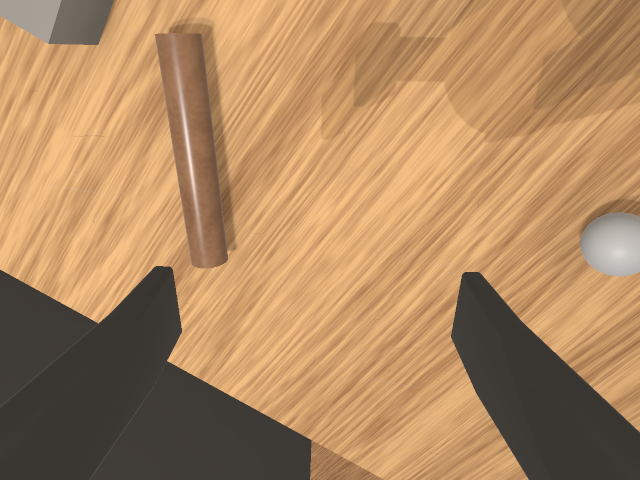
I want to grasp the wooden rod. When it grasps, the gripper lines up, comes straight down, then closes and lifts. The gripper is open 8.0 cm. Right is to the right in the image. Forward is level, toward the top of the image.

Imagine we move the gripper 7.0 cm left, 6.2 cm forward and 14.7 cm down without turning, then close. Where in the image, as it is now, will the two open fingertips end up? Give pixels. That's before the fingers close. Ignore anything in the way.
[120, 57] and [265, 60]

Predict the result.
It's held firmly, and lifts cleanly.
